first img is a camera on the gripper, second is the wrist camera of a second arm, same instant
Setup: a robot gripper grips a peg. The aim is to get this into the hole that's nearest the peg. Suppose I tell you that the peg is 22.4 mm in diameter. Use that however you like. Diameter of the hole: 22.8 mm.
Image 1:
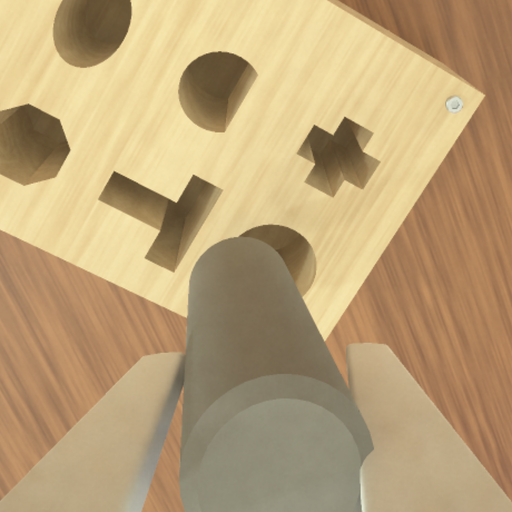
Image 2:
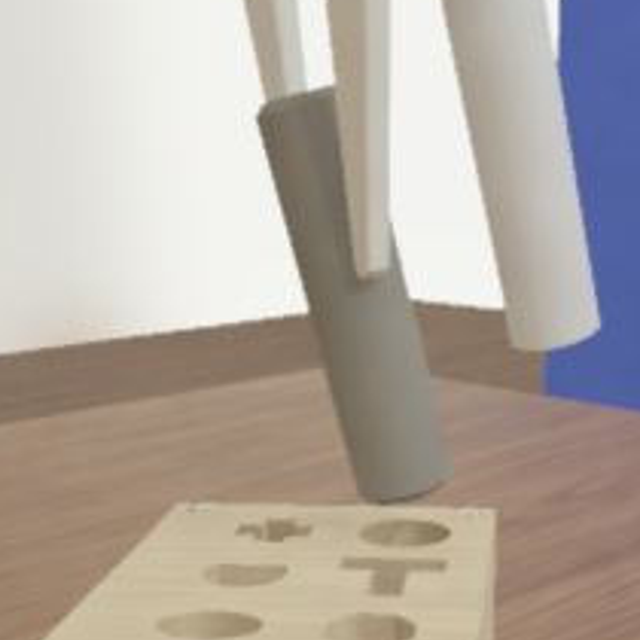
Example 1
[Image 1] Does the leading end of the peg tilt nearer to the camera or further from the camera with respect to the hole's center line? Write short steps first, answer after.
Leading end at (239, 284)
50 mm back along its center line: (256, 364)
If it were straight, that would be at (235, 432)
The difference has a component of 61.3 px nearer to the camera
At about 5.46 px/mm, that's 61.3 / 5.46 = 11.2 mm
Its rear end leans asin(11.2 / 50) = 13° that way, so its leading end points further from the camera
So: further
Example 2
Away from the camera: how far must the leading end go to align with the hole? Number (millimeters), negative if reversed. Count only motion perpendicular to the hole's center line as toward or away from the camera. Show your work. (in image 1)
Image 1: leading end at (239, 284), hole at (270, 267)
Image 2: leading end at (407, 490), hole at (404, 533)
Let g be the gap along the axis, d the offset away from image 1's camera, and s the offset to the right in image 1
s ≈ -7.2 mm
In image 1 it looks 3.1 mm out along the axis: 0.44 g + 0.9 d + 0.04 s = 3.1
In image 2 it looks 9.9 mm out along the axis: 0.95 g + 0.12 d + 0.27 s = 9.9
Solving: g = 12.8 mm, d = -2.5 mm
So: 2.5
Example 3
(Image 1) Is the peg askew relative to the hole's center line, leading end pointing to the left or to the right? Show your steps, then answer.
Leading end at (239, 284)
50 mm back along its center line: (256, 364)
If it were straight, that would be at (235, 432)
The difference has a component of 22.2 px to the right
At about 6.3 px/mm, that's 22.2 / 6.3 = 3.5 mm
Its rear end leans asin(3.5 / 50) = 4° that way, so its leading end points to the left
So: left
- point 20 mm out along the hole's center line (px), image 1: (272, 309)
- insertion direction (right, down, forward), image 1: [-0.10, -0.25, 0.96]
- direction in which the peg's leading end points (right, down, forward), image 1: [-0.16, -0.02, 0.99]
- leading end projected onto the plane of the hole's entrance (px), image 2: (407, 542)
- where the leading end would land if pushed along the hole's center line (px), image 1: (240, 259)
